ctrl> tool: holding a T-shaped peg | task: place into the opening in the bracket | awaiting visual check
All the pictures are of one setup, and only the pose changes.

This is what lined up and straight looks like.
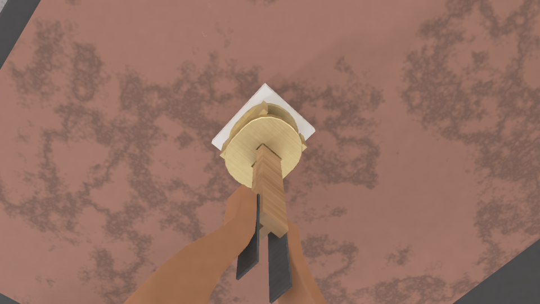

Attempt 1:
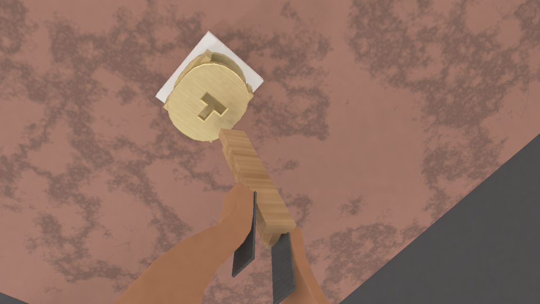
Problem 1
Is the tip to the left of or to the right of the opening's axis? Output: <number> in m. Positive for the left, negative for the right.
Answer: -0.0102

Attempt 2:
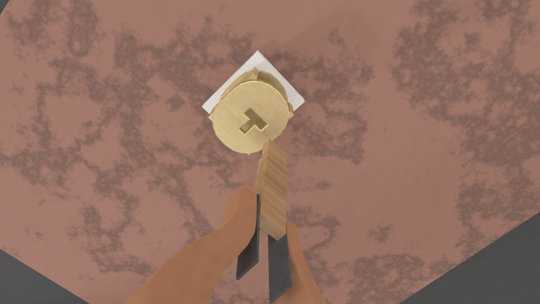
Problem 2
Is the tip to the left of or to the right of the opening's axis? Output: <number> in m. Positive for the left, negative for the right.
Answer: -0.0117

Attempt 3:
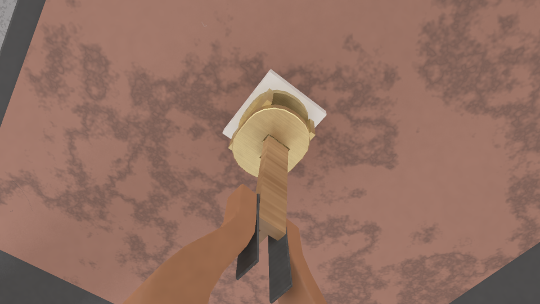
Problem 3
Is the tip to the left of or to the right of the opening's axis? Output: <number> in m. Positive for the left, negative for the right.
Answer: 0.0000
